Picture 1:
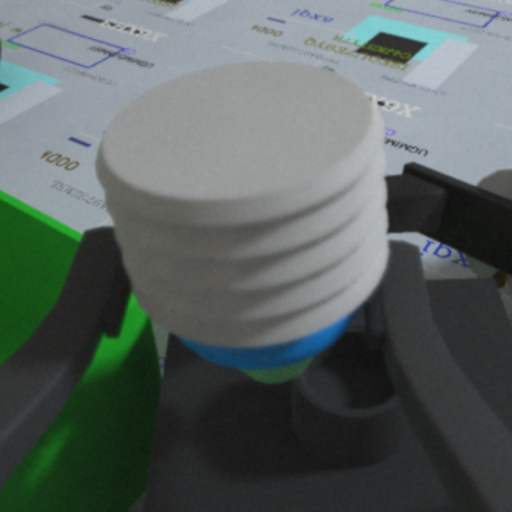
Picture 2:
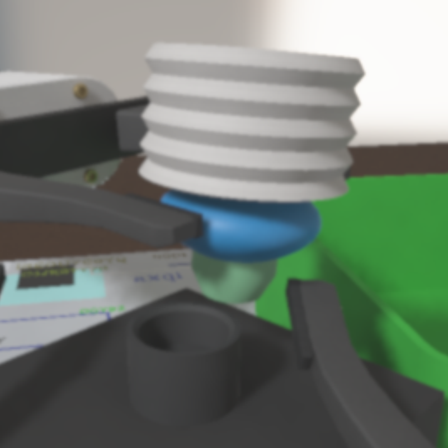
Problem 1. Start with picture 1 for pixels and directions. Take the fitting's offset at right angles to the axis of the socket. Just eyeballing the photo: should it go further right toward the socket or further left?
It should go further right.

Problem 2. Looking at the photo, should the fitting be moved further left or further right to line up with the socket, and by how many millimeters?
Further right, 13.9 mm

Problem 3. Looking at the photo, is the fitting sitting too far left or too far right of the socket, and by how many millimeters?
Too far left, 13.9 mm

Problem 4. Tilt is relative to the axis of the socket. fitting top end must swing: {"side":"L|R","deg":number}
{"side":"R","deg":5}

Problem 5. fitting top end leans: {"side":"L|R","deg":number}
{"side":"L","deg":5}

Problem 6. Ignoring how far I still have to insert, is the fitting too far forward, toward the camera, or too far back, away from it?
It's too far forward.

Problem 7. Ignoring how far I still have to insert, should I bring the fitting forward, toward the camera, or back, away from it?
I should bring it back.

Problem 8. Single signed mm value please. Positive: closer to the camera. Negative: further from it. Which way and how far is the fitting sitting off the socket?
0.7
